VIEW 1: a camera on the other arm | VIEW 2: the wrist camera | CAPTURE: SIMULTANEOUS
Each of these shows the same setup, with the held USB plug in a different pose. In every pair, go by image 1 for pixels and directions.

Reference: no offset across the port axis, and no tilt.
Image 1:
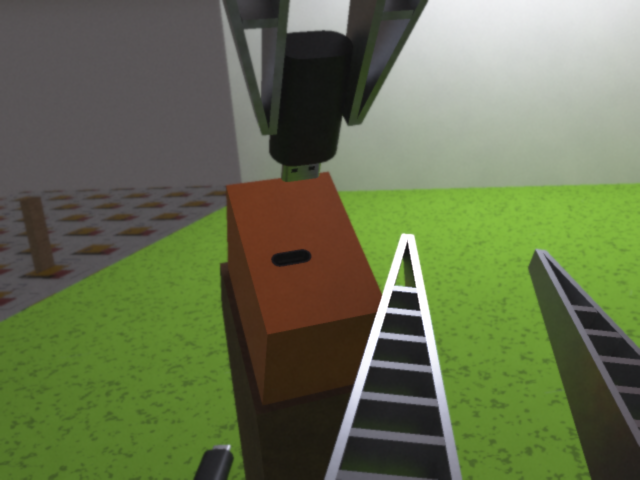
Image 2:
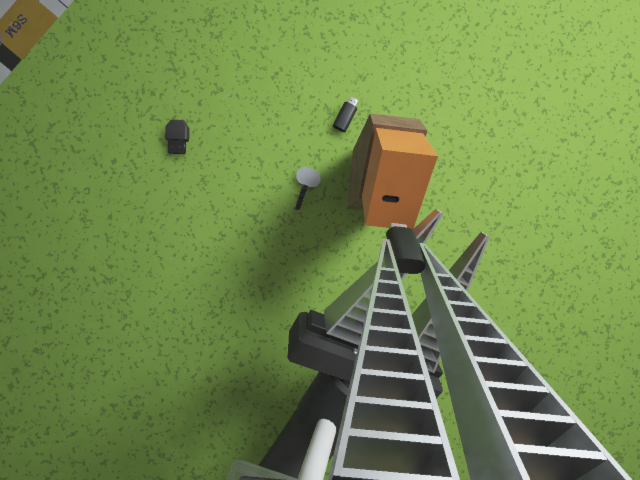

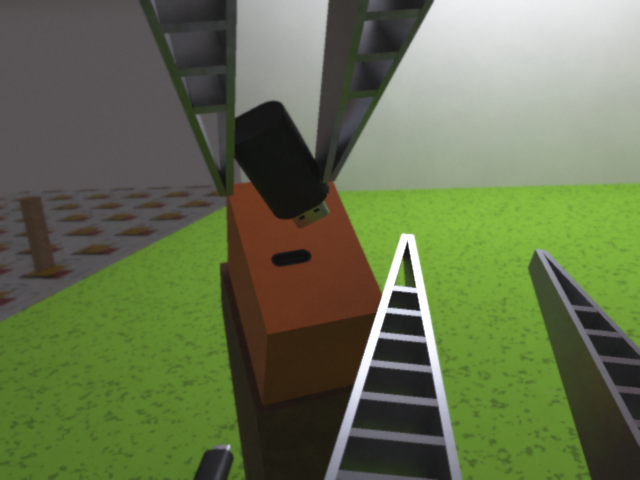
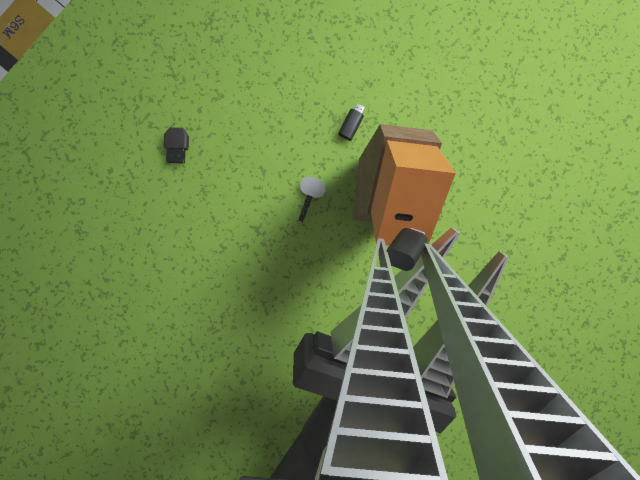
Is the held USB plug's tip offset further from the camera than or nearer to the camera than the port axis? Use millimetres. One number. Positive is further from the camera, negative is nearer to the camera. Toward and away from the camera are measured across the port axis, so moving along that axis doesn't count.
+1.7
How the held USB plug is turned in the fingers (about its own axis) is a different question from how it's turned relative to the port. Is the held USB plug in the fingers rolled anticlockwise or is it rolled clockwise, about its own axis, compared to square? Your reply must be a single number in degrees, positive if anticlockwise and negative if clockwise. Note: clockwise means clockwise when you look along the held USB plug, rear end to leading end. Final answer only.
-1
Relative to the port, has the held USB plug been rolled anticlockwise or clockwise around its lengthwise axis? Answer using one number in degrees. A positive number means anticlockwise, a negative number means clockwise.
0

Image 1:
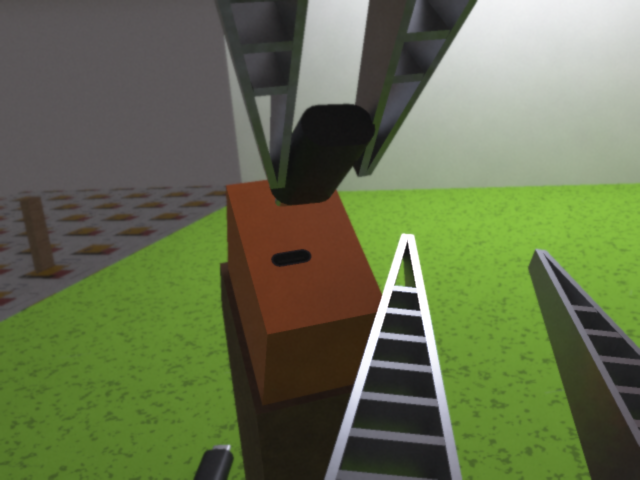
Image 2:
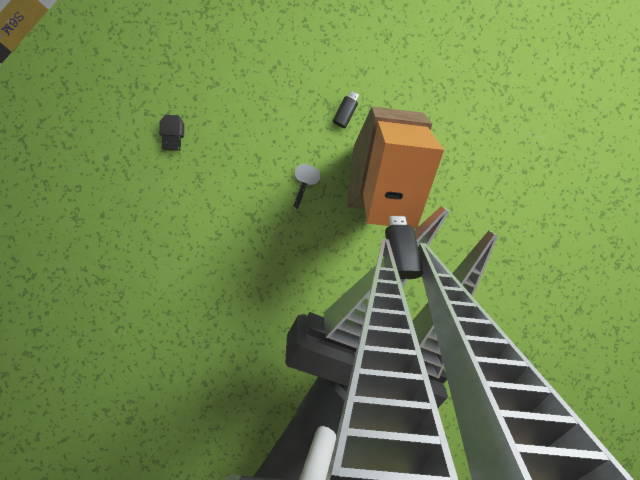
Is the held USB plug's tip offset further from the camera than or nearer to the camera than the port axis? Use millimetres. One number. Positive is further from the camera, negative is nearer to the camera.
-1.1
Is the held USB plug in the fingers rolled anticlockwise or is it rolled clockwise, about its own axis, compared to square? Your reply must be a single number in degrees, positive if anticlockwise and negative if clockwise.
-1
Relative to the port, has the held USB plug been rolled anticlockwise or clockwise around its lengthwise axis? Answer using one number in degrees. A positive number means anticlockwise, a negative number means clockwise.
0
